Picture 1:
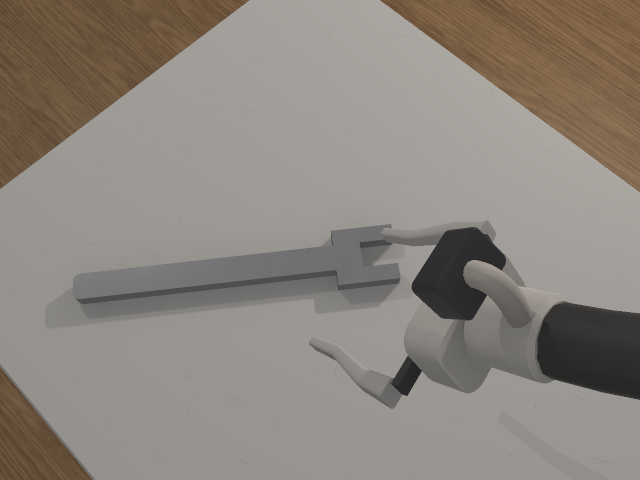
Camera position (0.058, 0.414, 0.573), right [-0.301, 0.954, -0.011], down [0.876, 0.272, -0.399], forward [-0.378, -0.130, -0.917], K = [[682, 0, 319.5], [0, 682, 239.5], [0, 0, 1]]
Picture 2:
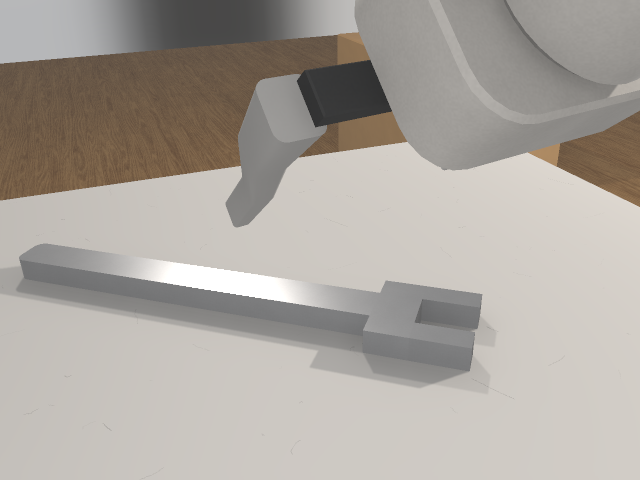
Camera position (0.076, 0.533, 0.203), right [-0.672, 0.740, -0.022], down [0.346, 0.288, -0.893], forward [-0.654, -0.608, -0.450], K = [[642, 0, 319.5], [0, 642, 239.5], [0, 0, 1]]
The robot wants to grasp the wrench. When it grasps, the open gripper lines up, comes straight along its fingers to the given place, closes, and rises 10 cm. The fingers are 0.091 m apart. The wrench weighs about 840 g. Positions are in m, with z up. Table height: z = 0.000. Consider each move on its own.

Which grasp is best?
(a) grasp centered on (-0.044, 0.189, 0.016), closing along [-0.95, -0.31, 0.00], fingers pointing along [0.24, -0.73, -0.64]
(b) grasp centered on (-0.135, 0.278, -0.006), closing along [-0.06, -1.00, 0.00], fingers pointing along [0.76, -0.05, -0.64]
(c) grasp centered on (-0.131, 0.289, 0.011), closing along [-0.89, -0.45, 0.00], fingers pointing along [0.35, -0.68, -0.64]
(c)

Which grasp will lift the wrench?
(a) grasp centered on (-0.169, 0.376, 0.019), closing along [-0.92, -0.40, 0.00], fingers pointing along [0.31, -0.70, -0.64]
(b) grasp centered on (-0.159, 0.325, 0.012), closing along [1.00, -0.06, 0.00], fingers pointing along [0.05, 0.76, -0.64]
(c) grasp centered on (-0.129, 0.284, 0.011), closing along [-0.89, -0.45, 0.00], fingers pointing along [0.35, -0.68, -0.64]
(c)
